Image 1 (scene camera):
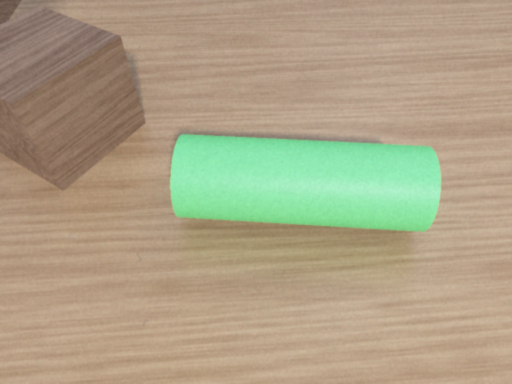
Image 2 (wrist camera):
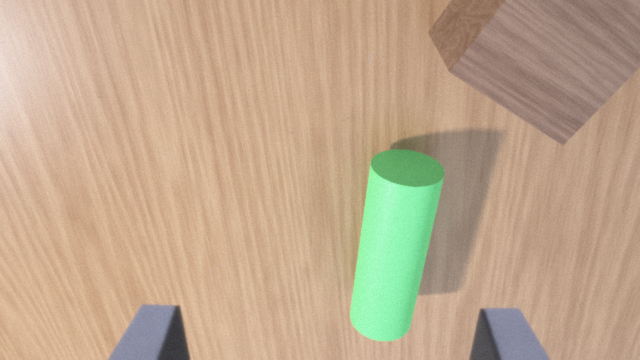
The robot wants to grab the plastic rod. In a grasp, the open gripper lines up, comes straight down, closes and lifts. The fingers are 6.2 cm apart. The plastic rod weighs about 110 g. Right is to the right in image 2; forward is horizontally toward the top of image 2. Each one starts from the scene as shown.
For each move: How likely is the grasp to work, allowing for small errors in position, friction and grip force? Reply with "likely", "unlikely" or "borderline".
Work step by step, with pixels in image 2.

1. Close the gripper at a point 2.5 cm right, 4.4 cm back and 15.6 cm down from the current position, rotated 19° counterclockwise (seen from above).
Open fingertips: (321, 175) and (437, 141)
Their height above the table: 1.7 cm
Way in: clear.
The fingers overlap it by 2.1 cm from their tips.
They only catch its edge, so the first finger pushes it aside.
Answer: unlikely

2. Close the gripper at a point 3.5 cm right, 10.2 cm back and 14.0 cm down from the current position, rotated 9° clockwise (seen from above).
Open fingertips: (337, 259) and (449, 274)
Their height above the table: 3.4 cm
Way in: clear.
The fingers overlap it by 0.4 cm from their tips.
They meet a corner or a slope.
That's too steep for friction to hold.
Answer: unlikely

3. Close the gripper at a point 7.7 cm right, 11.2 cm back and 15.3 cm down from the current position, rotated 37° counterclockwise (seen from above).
Open fingertips: (416, 290) and (511, 240)
Their height above the table: 2.0 cm
Way in: a finger hits the plastic rod at (400, 308).
Answer: unlikely

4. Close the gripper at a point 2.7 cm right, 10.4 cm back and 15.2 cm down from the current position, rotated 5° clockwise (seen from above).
Open fingertips: (322, 252) and (431, 260)
Their height above the table: 2.1 cm
Way in: clear.
The fingers overlap it by 1.6 cm from their tips.
Width at the pads: 3.6 cm
Once gripped, the pads press on it about 10° from head-on.
Weight: about 110 g
Center of mass: (392, 249), 0.4 cm horizontally from the middle of where it's gripped
The pads can hold that.
Answer: likely

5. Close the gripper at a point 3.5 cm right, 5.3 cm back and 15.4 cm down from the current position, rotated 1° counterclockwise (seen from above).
Open fingertips: (336, 176) and (457, 175)
Their height above the table: 1.9 cm
Way in: clear.
The fingers overlap it by 1.8 cm from their tips.
Width at the pads: 3.7 cm
Once gripped, the pads press on it about 5° from head-on.
Weight: about 110 g
Center of mass: (392, 249), 5.0 cm horizontally from the middle of where it's gripped
The pads can hold that.
Answer: likely

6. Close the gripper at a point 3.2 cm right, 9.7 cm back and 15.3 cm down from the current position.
Open fingertips: (331, 243) and (442, 244)
Their height above the table: 2.0 cm
Way in: clear.
The fingers overlap it by 1.8 cm from their tips.
Width at the pads: 3.7 cm
Once gripped, the pads press on it about 5° from head-on.
Weight: about 110 g
Center of mass: (392, 249), 0.5 cm horizontally from the middle of where it's gripped
The pads can hold that.
Answer: likely

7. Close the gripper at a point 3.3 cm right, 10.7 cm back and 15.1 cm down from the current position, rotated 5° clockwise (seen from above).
Open fingertips: (331, 256) and (440, 264)
Their height above the table: 2.3 cm
Way in: clear.
The fingers overlap it by 1.5 cm from their tips.
Width at the pads: 3.6 cm
Once gripped, the pads press on it about 15° from head-on.
Weight: about 110 g
Center of mass: (392, 249), 0.6 cm horizontally from the middle of where it's gripped
The pads can hold that.
Answer: likely

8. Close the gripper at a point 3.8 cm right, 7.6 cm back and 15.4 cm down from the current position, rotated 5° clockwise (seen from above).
Open fingertips: (342, 209) and (457, 218)
Their height above the table: 2.0 cm
Way in: clear.
The fingers overlap it by 1.8 cm from their tips.
Width at the pads: 3.6 cm
Once gripped, the pads press on it about 5° from head-on.
Weight: about 110 g
Center of mass: (392, 249), 2.5 cm horizontally from the middle of where it's gripped
The pads can hold that.
Answer: likely
